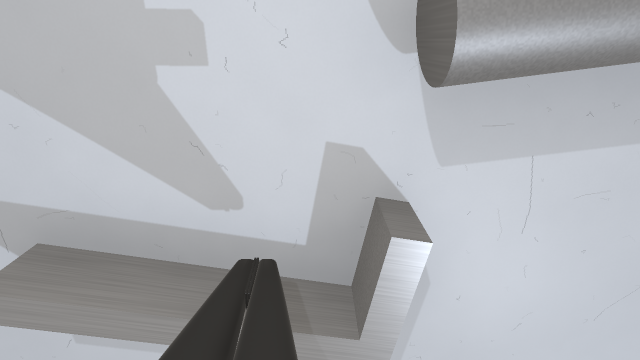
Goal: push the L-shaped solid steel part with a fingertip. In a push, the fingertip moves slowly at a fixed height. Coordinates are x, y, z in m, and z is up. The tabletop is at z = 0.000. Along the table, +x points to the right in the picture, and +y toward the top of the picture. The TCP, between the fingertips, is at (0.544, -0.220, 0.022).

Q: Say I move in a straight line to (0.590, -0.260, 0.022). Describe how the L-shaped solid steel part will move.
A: It slides, and turns clockwise by about 10° (seen from above).
